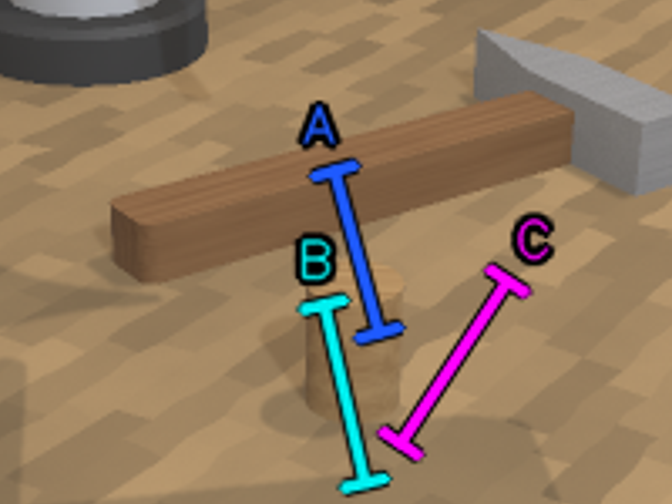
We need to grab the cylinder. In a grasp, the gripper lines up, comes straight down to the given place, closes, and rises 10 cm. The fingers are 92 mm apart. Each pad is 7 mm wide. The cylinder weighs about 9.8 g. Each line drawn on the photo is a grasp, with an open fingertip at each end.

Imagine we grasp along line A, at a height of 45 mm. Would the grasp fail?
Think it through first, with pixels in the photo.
Open fingertips: (334, 170) and (379, 332)
Way in: clear.
Between the pads: nothing. They close 11 mm short of it.
Answer: Yes
